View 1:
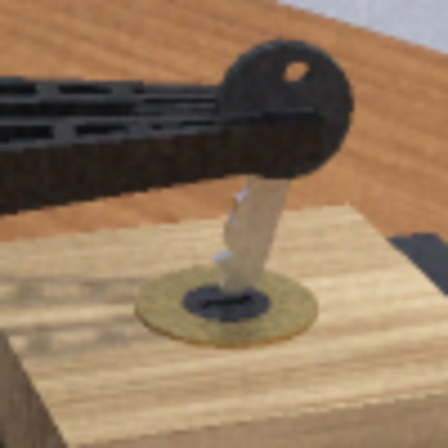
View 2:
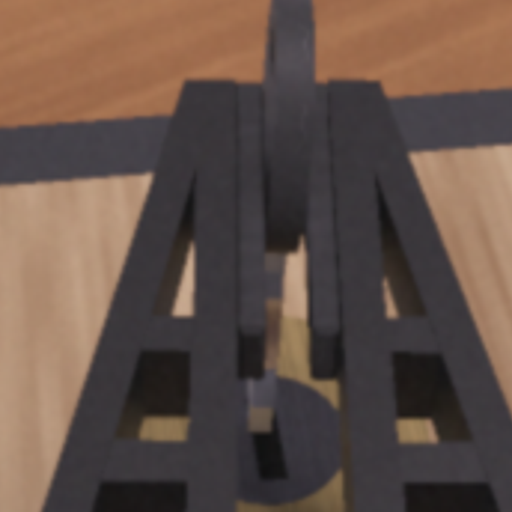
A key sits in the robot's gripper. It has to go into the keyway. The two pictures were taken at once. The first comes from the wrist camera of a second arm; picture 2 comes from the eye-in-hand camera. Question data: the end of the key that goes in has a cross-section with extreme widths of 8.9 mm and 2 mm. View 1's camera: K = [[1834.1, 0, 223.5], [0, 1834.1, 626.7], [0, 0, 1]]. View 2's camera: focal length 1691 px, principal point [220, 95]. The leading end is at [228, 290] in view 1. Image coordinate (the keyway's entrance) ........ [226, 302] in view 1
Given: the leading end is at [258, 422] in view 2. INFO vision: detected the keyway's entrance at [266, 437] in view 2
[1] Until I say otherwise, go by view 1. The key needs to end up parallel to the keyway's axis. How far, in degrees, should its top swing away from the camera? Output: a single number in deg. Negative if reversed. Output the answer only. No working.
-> 0

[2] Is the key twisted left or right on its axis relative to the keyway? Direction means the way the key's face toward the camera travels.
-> left

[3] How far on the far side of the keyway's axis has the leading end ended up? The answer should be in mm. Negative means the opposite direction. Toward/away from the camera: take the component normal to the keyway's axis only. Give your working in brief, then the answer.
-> View 1: leading end at [228, 290], keyway at [226, 302]
View 2: leading end at [258, 422], keyway at [266, 437]
Let g be the gap along the axis, d the offset away from view 1's camera, and s the offset to the right in view 1
s ≈ 0.2 mm
In view 1 it looks 2.0 mm out along the axis: 0.91 g + 0.41 d = 2.0
In view 2 it looks -0.8 mm across the axis (right is positive): -0.99 d + 0.15 s = -0.8
Solving: g = 1.8 mm, d = 0.8 mm
Answer: +0.8
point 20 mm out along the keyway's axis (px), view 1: [229, 186]
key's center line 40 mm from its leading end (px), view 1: [300, 56]
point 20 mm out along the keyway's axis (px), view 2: [273, 291]
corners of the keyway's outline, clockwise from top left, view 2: [245, 398], [272, 396], [288, 478], [260, 481]
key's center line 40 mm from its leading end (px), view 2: [293, 27]
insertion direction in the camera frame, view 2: [-0.01, 0.75, 0.66]
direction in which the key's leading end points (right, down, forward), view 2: [-0.06, 0.89, 0.45]
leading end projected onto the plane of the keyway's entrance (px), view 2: [258, 434]
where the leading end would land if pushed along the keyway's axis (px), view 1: [227, 300]
